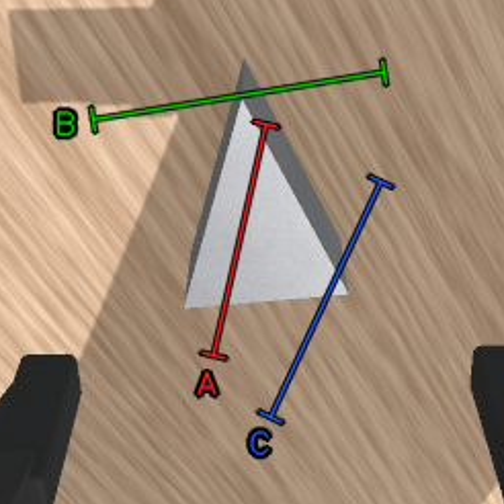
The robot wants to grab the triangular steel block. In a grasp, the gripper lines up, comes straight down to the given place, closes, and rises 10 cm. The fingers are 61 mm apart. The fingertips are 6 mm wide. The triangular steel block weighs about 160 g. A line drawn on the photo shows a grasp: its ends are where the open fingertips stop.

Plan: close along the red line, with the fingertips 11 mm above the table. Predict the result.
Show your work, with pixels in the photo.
Open fingertips: [213, 355] and [265, 124]
Way in: a finger hits the triangular steel block at [252, 118].
Answer: A finger hits the triangular steel block on the way in.
